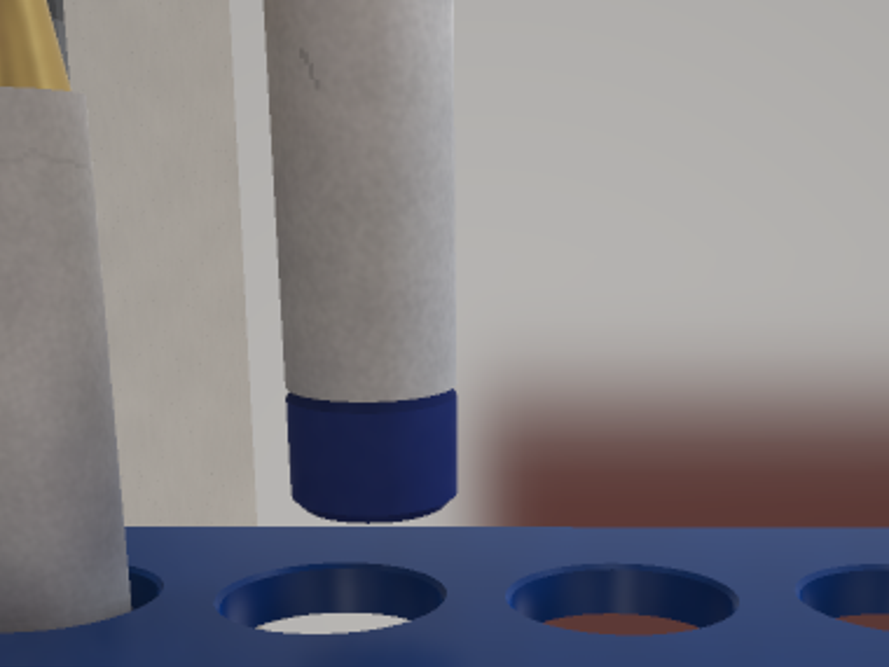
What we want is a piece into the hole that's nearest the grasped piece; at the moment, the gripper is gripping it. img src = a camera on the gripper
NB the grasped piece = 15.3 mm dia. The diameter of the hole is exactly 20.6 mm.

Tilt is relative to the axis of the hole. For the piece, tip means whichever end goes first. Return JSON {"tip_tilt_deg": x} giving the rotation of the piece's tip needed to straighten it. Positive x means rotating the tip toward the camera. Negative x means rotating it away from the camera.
{"tip_tilt_deg": 4}
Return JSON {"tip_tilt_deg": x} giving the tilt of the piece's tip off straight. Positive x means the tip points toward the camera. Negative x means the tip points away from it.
{"tip_tilt_deg": -4}
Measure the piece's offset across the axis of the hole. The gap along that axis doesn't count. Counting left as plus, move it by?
4.3 mm
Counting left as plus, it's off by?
-4.3 mm
